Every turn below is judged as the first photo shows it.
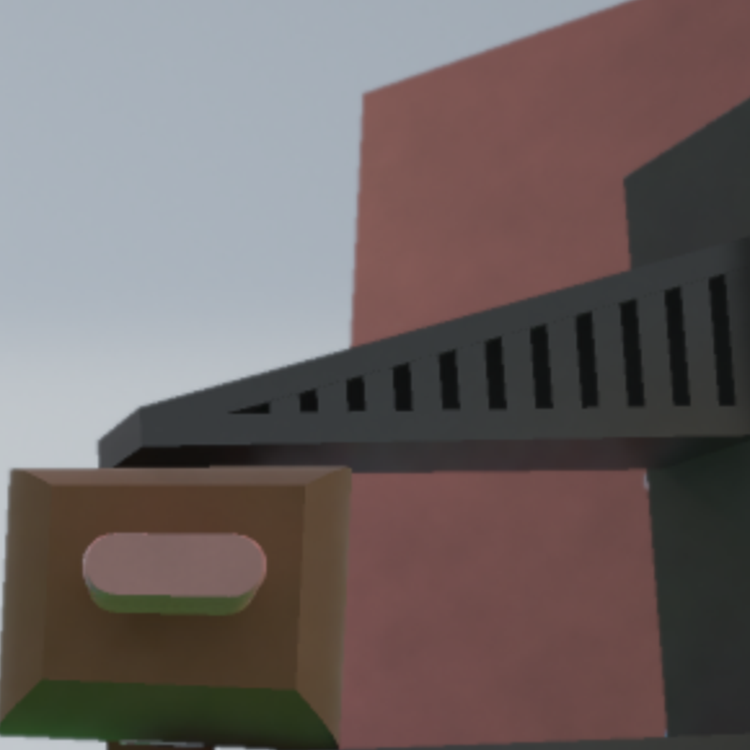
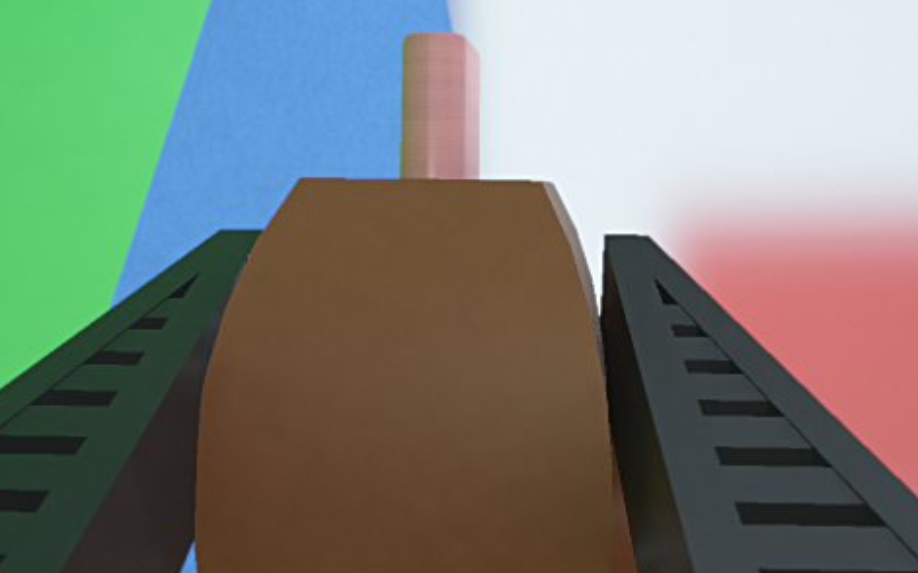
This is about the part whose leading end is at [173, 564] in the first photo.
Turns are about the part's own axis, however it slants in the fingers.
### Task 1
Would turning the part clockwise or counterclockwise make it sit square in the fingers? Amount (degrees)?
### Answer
Counterclockwise, 5.8°
